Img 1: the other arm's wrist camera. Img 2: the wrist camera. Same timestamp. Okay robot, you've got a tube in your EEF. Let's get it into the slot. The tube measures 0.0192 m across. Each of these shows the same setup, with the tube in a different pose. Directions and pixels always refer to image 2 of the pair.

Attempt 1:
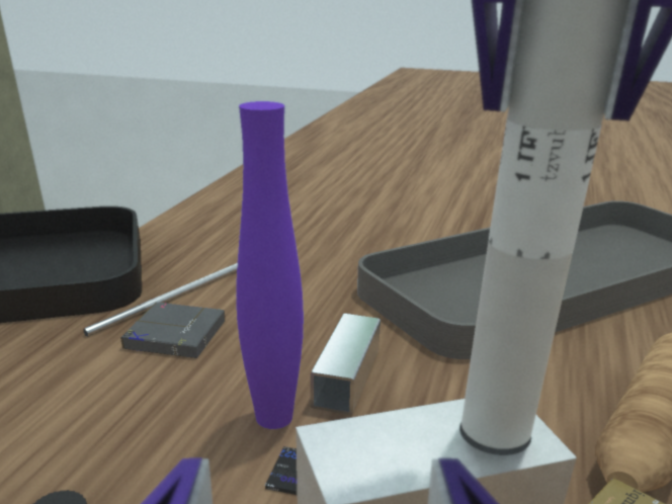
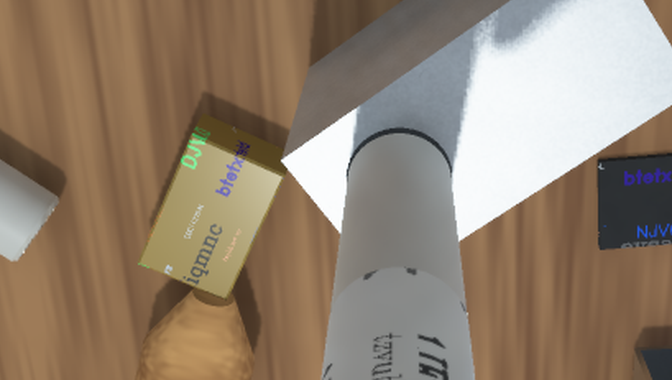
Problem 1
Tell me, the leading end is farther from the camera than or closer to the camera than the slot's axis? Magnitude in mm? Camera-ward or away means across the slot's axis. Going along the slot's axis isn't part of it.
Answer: 0.0 mm

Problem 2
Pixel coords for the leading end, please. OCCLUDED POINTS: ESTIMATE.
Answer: (399, 180)

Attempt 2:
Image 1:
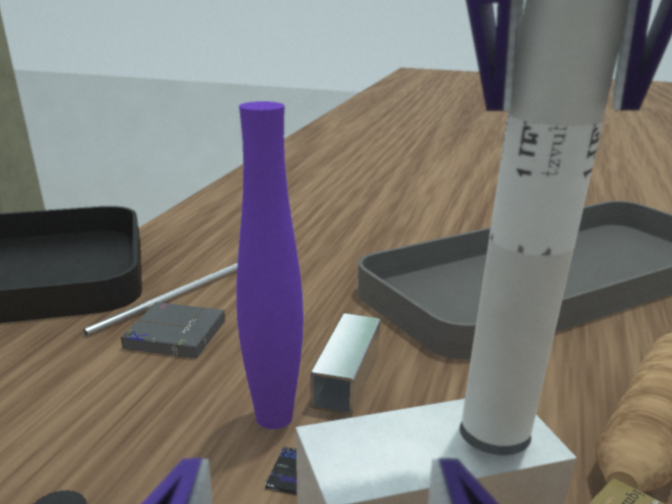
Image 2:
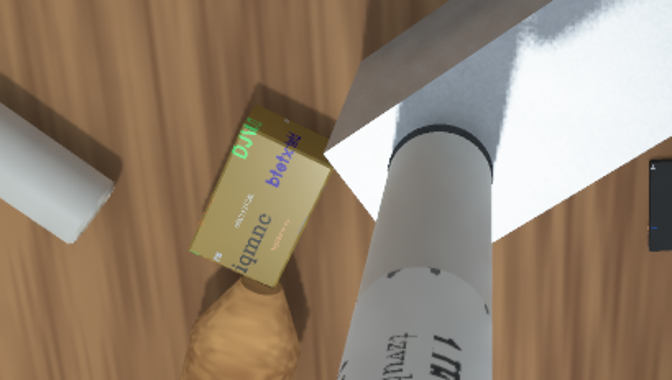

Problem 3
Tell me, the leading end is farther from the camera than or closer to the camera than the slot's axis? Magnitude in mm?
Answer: 0.0 mm

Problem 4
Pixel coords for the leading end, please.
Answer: (439, 179)

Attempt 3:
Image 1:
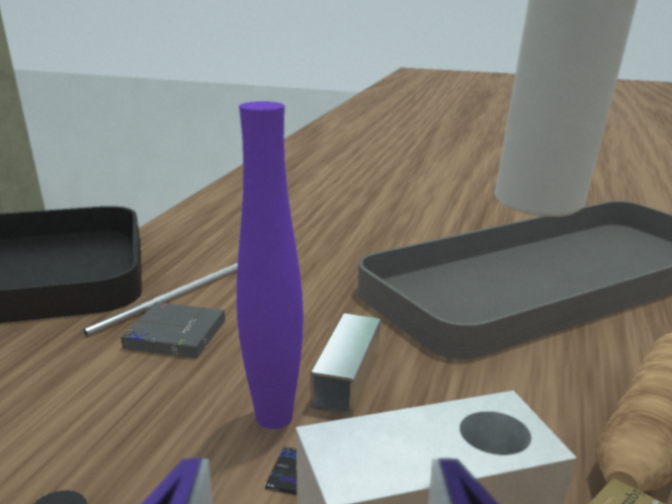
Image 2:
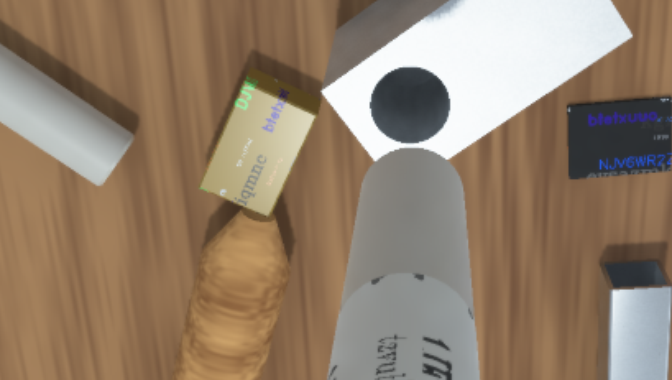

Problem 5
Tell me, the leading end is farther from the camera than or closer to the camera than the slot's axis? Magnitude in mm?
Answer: 4.2 mm closer

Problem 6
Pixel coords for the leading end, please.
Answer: (412, 194)
